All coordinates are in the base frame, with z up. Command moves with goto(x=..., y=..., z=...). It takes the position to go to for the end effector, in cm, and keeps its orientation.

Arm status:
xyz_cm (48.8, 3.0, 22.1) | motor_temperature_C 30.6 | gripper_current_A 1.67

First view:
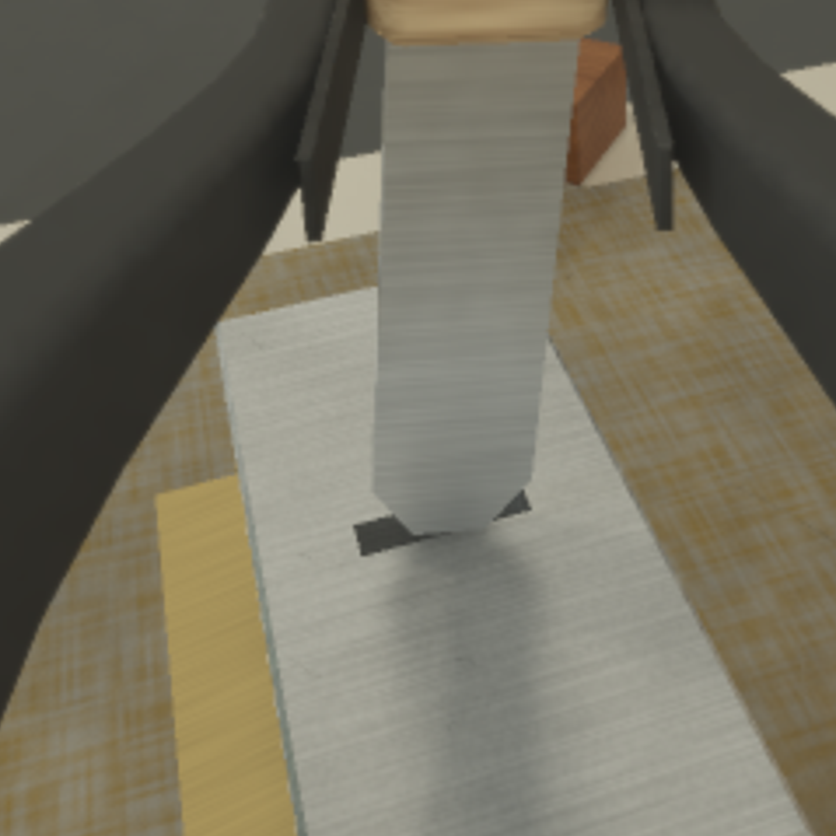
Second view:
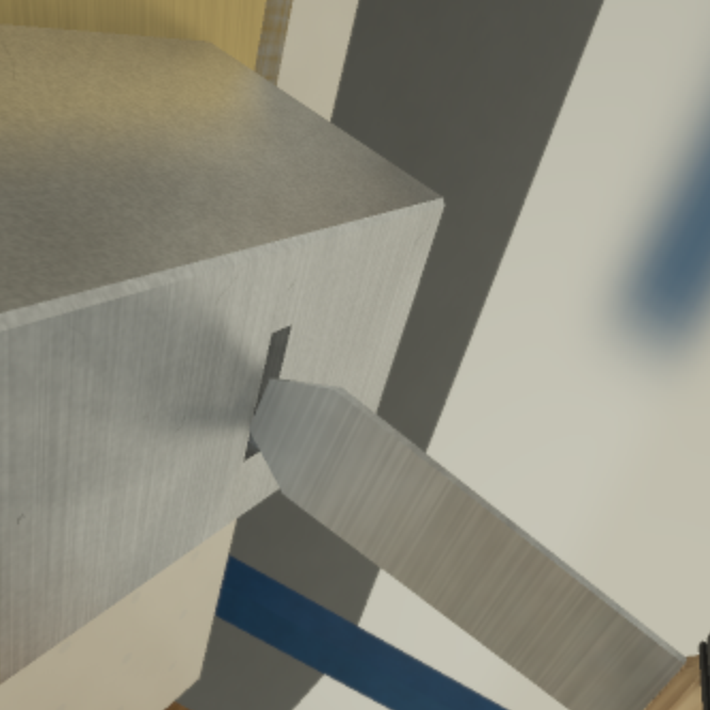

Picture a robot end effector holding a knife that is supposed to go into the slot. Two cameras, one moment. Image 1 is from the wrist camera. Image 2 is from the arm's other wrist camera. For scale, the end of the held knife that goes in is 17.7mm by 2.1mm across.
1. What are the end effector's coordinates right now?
(48.8, 3.0, 22.1)

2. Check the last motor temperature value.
30.6 C

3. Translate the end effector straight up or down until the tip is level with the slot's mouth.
goto(x=48.8, y=3.0, z=22.0)
